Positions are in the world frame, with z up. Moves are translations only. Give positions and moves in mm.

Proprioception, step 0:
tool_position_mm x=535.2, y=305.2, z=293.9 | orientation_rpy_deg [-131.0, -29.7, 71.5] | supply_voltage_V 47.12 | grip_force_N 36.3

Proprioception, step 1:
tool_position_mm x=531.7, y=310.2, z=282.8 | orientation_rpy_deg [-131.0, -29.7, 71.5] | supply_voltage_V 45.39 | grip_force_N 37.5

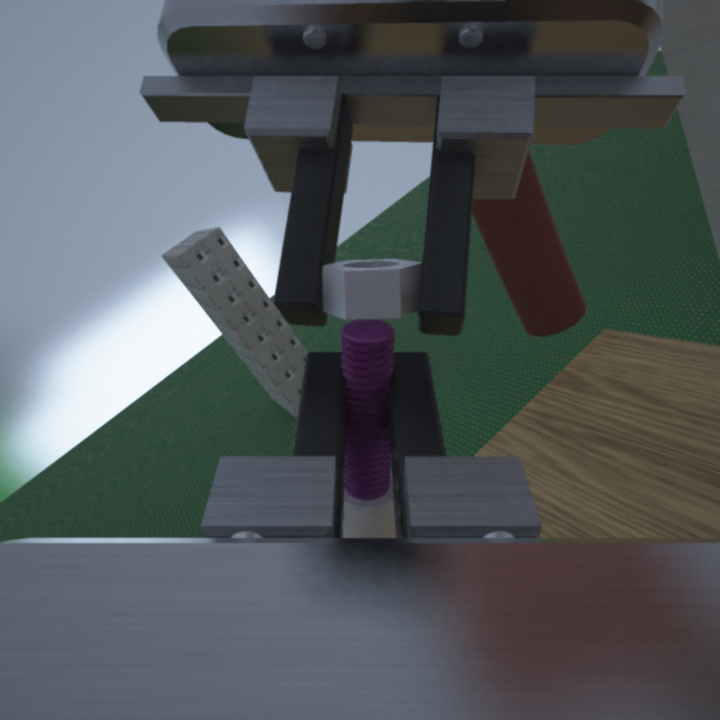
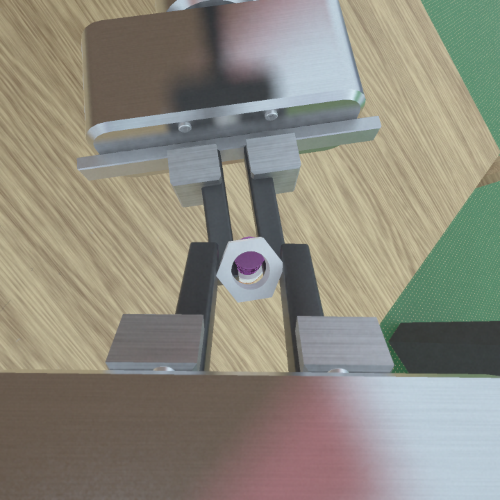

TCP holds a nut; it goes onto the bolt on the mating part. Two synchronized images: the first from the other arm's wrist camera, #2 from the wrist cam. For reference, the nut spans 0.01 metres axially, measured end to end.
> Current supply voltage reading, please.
45.39 V
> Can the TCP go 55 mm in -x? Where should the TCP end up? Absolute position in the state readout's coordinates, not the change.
x=476.7, y=310.2, z=282.8
